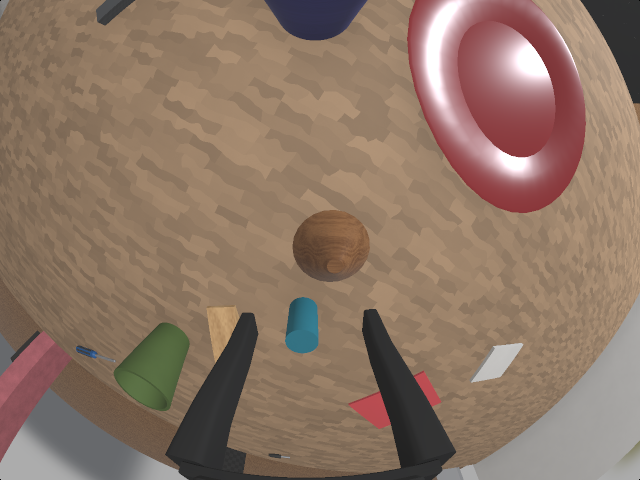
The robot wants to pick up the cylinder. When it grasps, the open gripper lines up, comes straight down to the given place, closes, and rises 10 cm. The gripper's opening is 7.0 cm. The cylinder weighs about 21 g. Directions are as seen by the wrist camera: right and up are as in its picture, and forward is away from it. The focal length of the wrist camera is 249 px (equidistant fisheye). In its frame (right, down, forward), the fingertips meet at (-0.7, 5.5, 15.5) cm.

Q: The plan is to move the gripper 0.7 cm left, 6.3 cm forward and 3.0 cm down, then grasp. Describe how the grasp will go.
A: It slips out as the fingers close.
